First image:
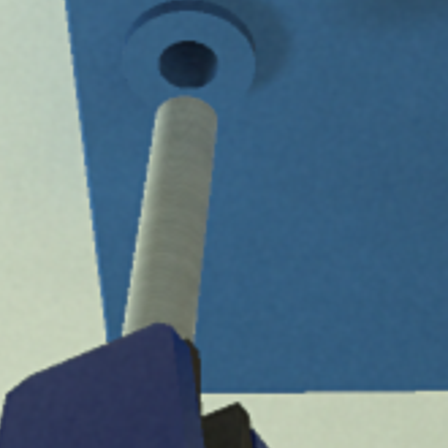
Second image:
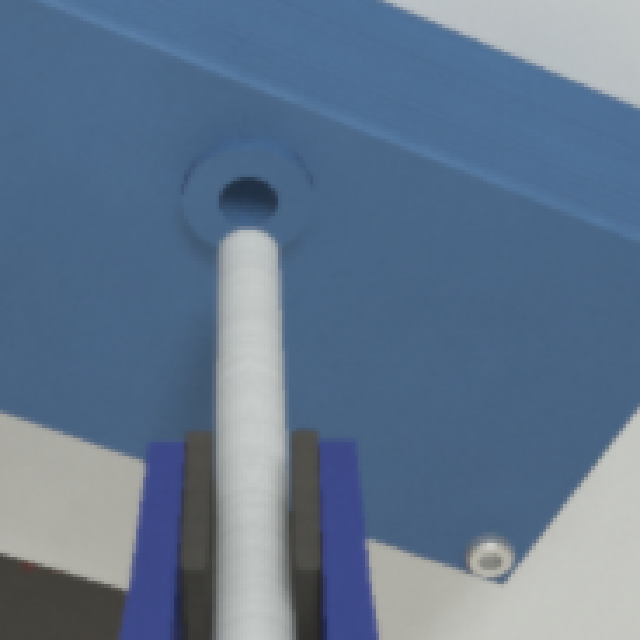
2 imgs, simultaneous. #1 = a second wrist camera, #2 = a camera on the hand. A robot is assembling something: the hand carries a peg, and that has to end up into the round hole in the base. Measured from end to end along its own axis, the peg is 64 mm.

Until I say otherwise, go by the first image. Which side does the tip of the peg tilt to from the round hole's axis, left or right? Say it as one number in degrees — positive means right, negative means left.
3

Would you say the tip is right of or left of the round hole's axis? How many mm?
right, 0.1 mm

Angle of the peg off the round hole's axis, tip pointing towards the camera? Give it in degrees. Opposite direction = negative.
1
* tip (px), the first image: (186, 120)
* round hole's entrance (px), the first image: (188, 65)
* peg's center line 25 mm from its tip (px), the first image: (164, 288)
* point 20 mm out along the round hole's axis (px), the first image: (183, 182)
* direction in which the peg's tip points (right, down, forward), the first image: [0.11, -0.54, 0.83]
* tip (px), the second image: (248, 254)
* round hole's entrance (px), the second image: (248, 201)
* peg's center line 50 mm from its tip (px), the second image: (253, 589)
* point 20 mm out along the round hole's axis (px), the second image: (248, 312)
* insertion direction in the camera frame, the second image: [0.00, -0.47, 0.88]
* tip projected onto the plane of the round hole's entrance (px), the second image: (248, 202)
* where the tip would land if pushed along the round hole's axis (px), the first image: (189, 64)
